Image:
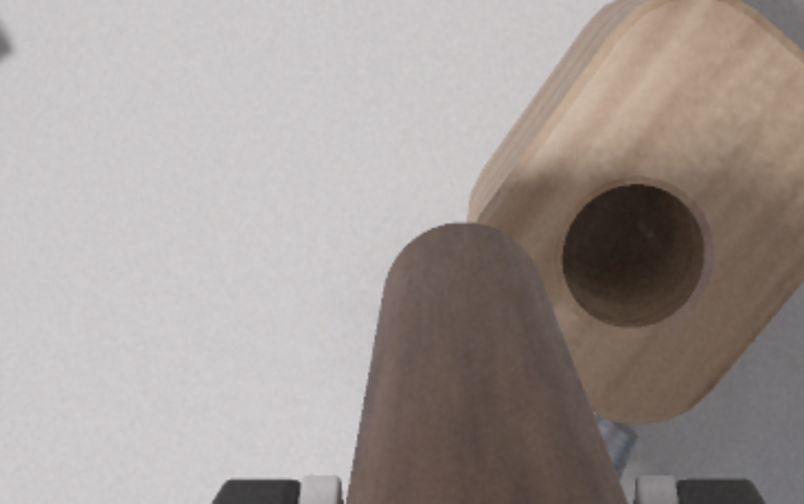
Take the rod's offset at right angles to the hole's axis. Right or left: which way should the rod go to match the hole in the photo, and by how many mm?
Right, 19.4 mm

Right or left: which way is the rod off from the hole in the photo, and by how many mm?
Left, 19.4 mm

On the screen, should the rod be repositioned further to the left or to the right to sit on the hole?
It should be repositioned further to the right.

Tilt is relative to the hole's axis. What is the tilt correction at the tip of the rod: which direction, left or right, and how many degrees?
Right, 2°

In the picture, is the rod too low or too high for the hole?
It's too high in the picture.
